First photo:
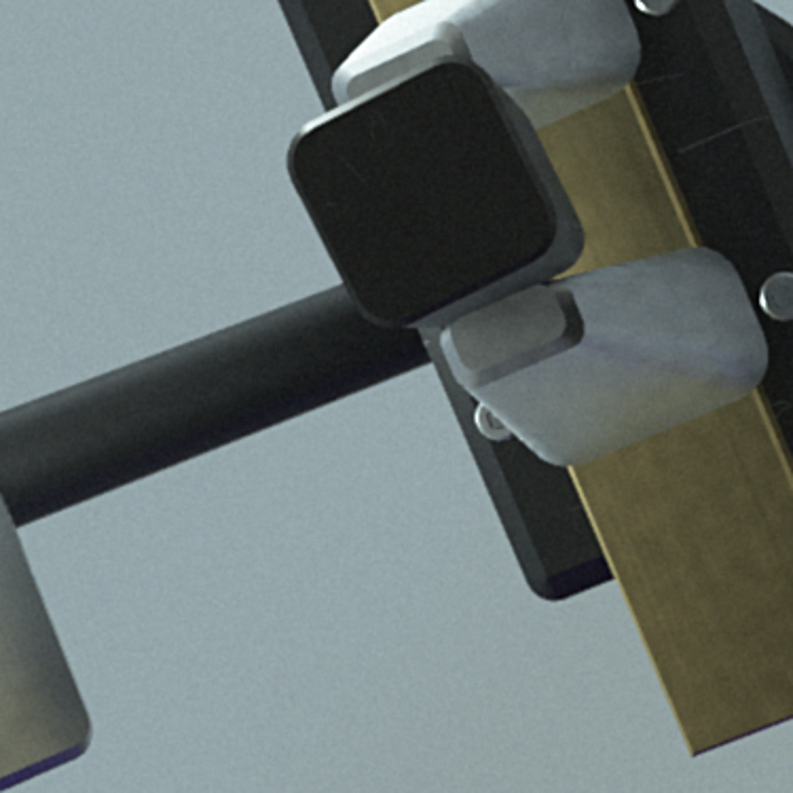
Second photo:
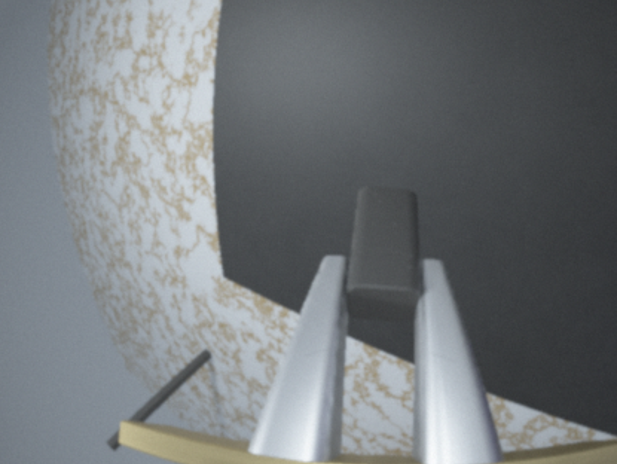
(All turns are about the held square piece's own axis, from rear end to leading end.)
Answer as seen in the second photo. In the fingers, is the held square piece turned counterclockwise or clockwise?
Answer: Clockwise
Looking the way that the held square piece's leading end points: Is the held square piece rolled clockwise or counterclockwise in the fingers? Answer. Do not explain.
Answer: Clockwise
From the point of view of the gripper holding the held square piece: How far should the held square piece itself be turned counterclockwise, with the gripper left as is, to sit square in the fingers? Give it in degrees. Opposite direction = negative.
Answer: 3.7
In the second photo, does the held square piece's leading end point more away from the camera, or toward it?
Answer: Away
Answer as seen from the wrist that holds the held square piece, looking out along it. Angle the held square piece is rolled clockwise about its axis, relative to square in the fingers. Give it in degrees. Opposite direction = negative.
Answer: 3.7
